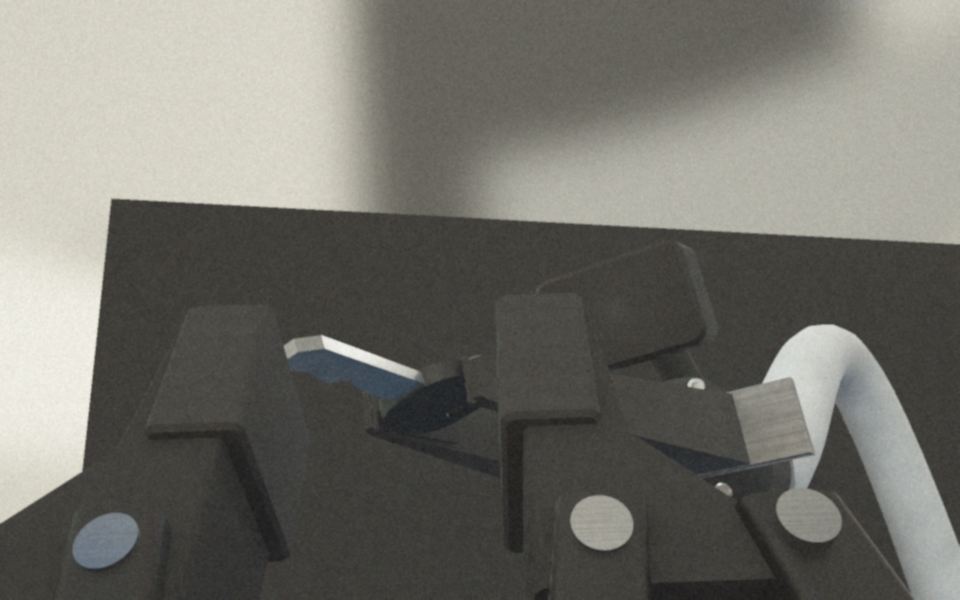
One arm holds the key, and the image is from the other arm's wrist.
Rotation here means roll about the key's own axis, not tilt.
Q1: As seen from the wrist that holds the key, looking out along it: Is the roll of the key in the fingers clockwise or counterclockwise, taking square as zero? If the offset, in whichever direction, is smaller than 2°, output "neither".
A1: Clockwise

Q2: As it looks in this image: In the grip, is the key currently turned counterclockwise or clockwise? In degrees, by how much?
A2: Counterclockwise, 15°
